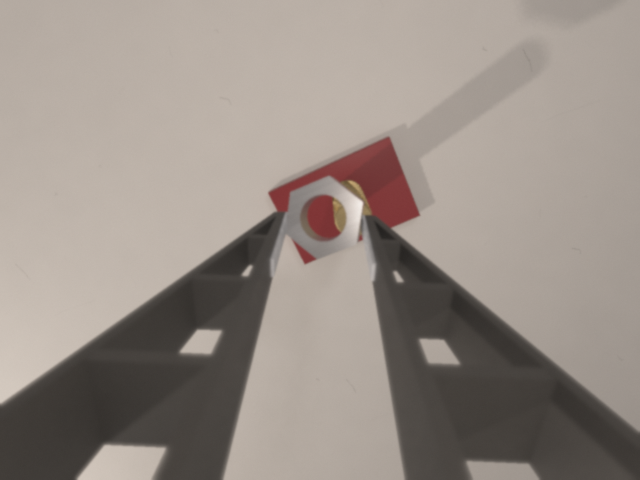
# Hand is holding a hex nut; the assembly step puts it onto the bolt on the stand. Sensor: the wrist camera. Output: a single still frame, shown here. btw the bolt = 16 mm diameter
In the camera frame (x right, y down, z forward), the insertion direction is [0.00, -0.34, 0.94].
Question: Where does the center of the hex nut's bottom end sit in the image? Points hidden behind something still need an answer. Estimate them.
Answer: [328, 216]

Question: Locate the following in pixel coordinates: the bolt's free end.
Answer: [353, 219]

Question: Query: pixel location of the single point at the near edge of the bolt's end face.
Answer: [351, 202]

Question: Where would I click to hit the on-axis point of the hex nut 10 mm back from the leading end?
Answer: [324, 217]

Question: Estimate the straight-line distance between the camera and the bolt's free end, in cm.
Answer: 16.8 cm

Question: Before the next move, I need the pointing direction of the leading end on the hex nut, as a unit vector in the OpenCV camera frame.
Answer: [0.15, -0.11, 0.98]

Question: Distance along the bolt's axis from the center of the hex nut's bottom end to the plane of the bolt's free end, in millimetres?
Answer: 12.0 mm

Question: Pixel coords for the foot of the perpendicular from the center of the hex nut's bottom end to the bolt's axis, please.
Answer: [356, 228]

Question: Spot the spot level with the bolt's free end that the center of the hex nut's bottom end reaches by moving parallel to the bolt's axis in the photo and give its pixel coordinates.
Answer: [327, 208]

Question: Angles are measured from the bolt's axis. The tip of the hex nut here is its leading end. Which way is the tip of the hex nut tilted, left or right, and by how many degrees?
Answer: Right, 6 degrees

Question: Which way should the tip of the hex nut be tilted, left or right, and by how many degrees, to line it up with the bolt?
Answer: Left, 6 degrees

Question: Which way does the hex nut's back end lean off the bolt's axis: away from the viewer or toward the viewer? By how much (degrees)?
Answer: 15° toward

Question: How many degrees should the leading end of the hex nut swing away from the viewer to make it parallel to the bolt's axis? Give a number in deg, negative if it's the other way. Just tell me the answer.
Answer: -15

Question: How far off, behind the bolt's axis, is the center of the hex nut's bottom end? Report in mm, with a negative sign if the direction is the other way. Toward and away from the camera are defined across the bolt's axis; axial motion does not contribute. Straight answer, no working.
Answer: -6.7

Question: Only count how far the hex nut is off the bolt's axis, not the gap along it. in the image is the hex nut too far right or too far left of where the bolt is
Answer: too far left

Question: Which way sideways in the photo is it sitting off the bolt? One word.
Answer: left
